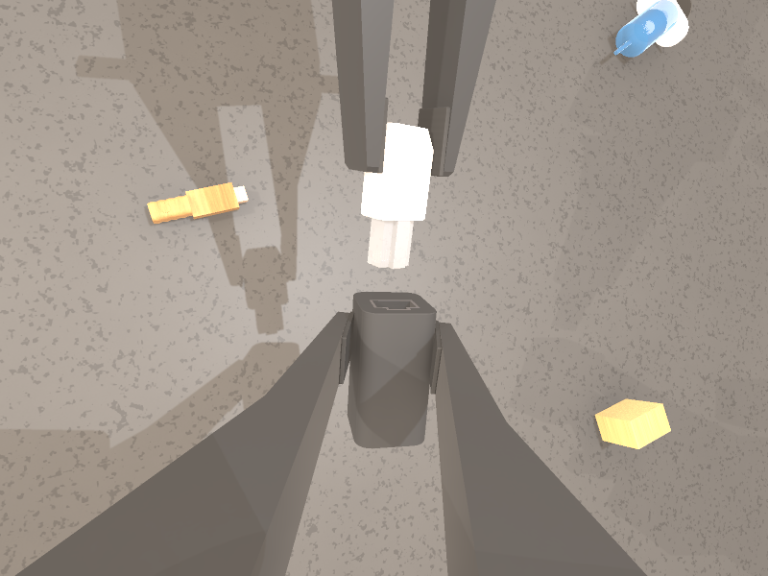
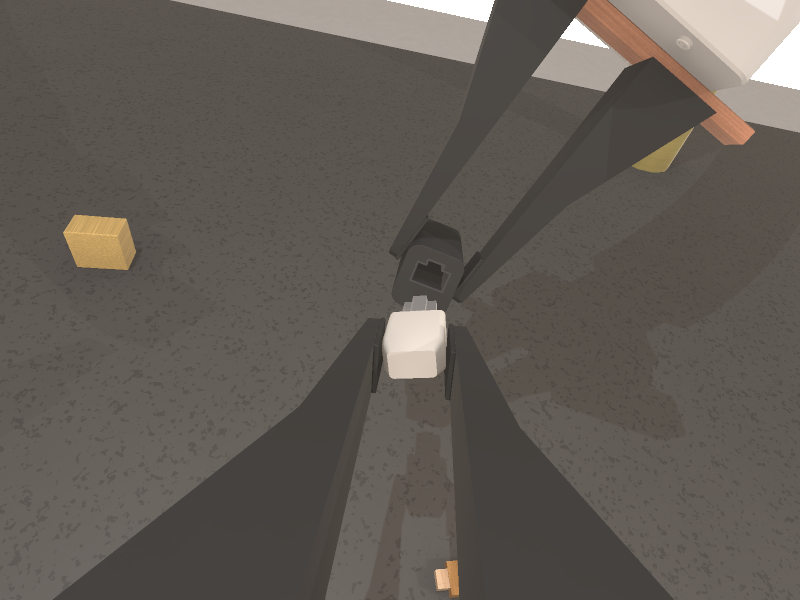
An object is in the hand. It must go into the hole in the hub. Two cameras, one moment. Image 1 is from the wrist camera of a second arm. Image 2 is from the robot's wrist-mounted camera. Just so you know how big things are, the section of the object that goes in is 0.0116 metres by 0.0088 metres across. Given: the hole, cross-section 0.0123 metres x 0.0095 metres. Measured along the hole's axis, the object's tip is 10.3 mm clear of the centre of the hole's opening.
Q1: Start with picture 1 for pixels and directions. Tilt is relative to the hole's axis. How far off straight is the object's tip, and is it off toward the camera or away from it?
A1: 2°, away from the camera

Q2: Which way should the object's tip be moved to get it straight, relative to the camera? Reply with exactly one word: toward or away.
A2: toward

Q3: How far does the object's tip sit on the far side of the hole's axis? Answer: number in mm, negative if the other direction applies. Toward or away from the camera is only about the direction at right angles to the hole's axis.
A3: +9

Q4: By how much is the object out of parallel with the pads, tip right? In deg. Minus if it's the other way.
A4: -2

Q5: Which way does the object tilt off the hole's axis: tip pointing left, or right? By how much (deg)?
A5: Left, 2 deg

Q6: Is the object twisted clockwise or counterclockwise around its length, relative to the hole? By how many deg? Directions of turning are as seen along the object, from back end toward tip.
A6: Counterclockwise, 26 deg

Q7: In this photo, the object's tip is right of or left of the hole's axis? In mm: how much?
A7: Left, 3 mm

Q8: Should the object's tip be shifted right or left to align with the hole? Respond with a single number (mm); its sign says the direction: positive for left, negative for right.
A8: -3

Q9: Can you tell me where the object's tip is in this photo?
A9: (387, 264)

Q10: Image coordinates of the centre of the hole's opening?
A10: (394, 303)

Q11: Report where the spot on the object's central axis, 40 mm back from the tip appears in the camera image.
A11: (402, 133)

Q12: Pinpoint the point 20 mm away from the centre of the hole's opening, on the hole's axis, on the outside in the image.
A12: (398, 238)

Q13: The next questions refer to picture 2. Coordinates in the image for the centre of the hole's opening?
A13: (430, 277)

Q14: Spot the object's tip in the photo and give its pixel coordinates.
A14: (421, 309)

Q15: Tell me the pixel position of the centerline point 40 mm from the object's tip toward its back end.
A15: (412, 361)

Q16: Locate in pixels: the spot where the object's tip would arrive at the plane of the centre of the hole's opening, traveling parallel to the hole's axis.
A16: (422, 298)

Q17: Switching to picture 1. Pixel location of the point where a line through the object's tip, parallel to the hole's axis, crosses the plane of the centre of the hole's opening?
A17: (385, 296)

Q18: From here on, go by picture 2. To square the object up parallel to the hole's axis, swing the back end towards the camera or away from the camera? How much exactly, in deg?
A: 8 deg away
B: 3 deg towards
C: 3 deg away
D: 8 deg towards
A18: C

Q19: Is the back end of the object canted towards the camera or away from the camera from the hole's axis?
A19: Towards

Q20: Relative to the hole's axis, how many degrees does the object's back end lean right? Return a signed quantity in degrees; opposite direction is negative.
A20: -1
